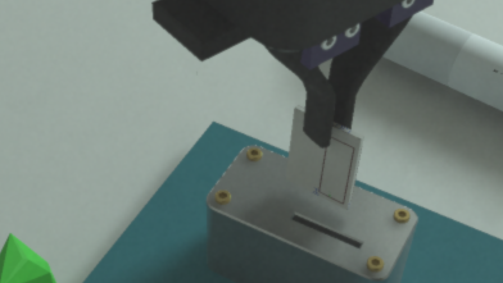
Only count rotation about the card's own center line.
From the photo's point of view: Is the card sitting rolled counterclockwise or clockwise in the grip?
Counterclockwise
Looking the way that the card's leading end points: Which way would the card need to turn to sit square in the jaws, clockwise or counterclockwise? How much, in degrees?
Clockwise, 17 degrees
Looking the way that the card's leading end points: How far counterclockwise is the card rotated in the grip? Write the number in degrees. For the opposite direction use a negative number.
17
